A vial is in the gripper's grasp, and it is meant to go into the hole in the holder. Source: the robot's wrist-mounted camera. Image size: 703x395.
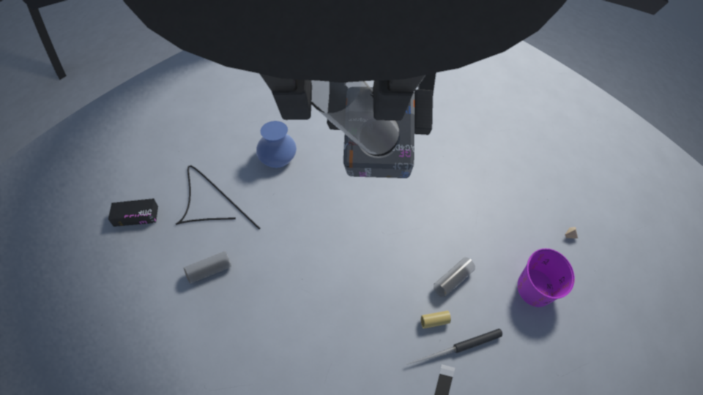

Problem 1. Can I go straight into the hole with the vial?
No. Swing the vial's rear end 16.7° right, pivoting on its leading end. Move the vial 0.8 cm to the far side. Then push it straight in.
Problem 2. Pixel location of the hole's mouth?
[378, 137]
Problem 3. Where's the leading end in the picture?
[378, 134]
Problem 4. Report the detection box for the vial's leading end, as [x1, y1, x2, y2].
[360, 116, 397, 152]
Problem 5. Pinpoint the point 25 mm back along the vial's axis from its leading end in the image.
[359, 114]
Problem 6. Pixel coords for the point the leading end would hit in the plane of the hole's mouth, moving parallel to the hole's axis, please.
[378, 152]
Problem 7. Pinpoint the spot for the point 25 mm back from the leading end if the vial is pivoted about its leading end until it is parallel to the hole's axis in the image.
[378, 113]
